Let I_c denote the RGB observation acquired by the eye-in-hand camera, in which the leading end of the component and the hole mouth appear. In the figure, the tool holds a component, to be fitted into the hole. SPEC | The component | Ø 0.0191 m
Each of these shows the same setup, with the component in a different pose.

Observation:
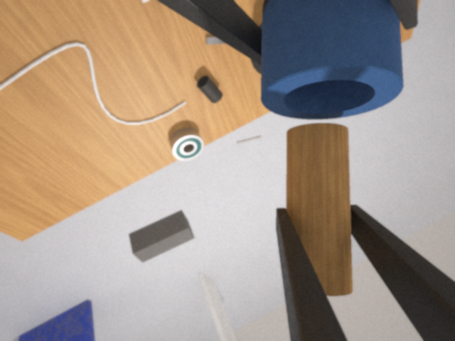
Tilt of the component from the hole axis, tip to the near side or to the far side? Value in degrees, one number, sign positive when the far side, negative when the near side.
0

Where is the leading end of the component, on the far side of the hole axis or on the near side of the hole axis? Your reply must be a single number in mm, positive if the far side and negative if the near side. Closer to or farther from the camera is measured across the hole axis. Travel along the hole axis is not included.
14.1
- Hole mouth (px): (326, 99)
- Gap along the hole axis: 5.2 mm

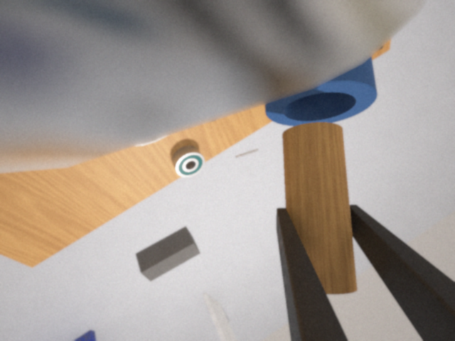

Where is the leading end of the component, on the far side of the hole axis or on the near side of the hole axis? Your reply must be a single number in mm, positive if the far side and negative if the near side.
-3.9
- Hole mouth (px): (318, 108)
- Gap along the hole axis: 9.6 mm

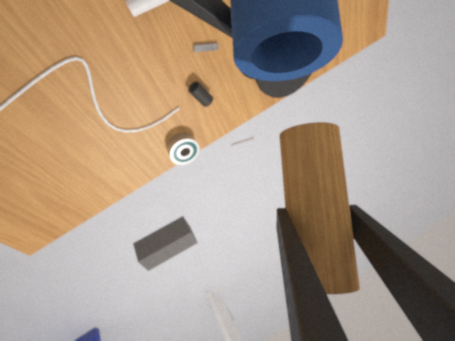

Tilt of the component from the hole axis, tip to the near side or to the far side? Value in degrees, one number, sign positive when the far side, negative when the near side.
0

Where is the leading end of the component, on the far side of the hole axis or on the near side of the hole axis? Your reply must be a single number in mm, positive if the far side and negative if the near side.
3.2
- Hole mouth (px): (286, 54)
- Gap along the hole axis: 27.8 mm

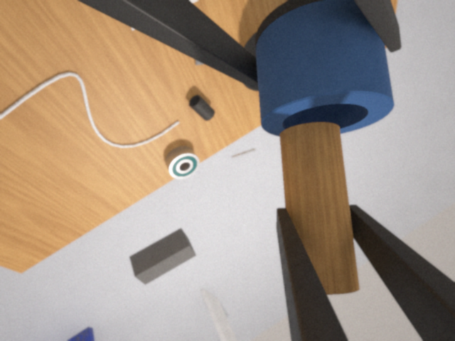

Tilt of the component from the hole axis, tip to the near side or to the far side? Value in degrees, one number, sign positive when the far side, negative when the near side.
1

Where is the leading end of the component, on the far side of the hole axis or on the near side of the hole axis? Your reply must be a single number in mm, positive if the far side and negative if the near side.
9.5
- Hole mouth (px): (323, 120)
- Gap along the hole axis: 0.3 mm

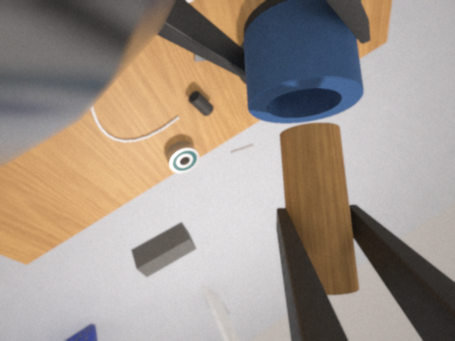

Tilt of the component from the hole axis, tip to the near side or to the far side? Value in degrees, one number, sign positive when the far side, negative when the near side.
0

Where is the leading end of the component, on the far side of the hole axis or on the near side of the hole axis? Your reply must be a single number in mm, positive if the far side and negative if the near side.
1.6
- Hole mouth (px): (303, 104)
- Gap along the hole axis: 9.1 mm

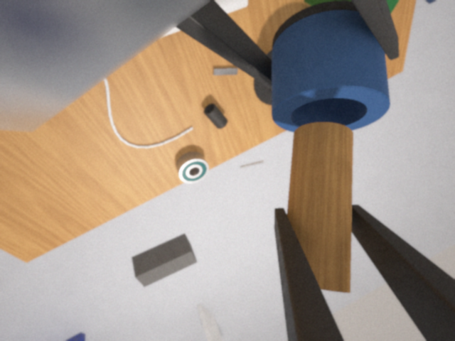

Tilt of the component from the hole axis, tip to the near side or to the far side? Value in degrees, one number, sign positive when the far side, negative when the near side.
4

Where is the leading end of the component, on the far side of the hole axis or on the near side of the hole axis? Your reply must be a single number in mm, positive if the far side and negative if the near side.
2.7
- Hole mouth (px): (327, 115)
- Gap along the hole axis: 5.8 mm

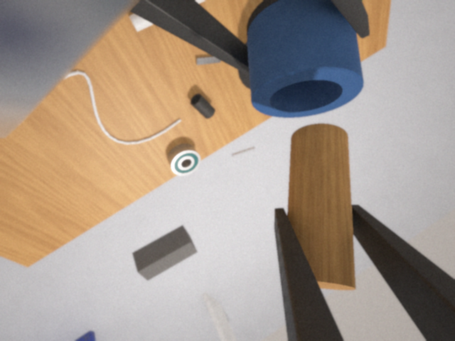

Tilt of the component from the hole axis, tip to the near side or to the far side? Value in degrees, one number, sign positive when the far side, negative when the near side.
16

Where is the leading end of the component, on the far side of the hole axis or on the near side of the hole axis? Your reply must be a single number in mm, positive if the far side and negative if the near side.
7.2
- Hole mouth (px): (305, 97)
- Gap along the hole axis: 13.0 mm

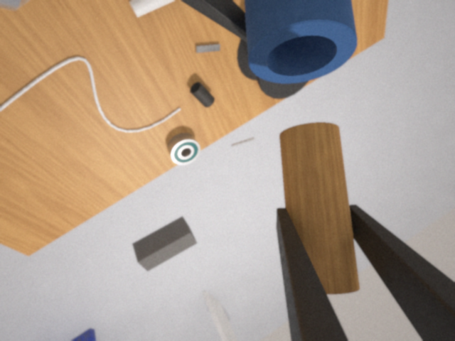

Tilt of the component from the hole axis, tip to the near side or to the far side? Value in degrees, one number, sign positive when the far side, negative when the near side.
0

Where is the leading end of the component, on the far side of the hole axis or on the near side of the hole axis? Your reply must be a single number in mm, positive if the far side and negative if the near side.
0.0
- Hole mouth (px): (300, 57)
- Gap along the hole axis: 27.4 mm
